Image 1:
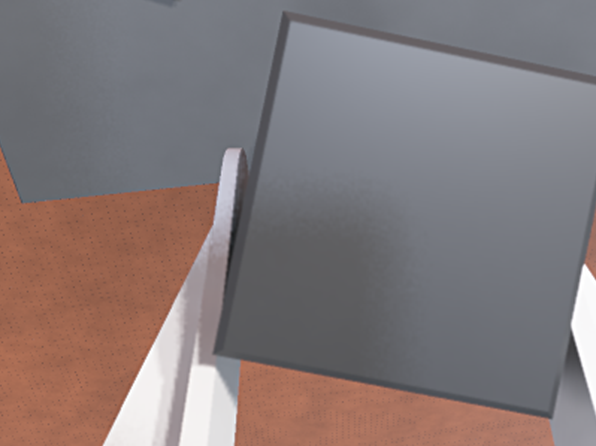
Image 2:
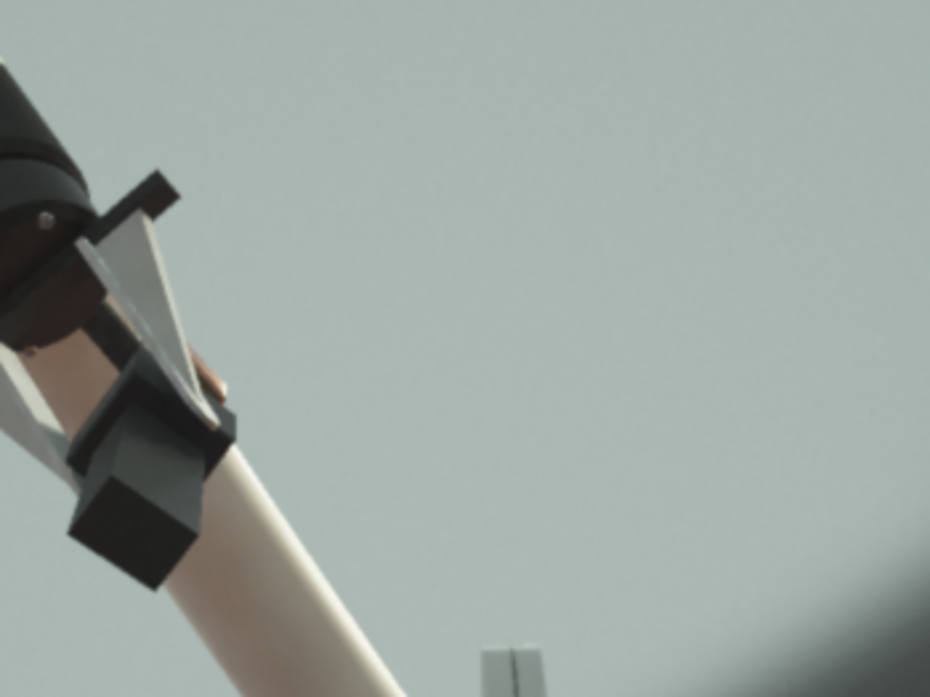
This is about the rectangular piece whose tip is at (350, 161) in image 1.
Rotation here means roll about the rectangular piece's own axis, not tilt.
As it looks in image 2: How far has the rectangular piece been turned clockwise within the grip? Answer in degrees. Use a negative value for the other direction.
-13

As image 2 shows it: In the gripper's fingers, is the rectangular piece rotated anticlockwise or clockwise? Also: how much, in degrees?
anticlockwise, 13°

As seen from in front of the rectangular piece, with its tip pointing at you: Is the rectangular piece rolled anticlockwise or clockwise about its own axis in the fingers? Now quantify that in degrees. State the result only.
anticlockwise, 13°

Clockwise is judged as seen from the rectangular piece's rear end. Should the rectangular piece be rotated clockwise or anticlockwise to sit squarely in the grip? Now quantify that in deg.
anticlockwise, 13°
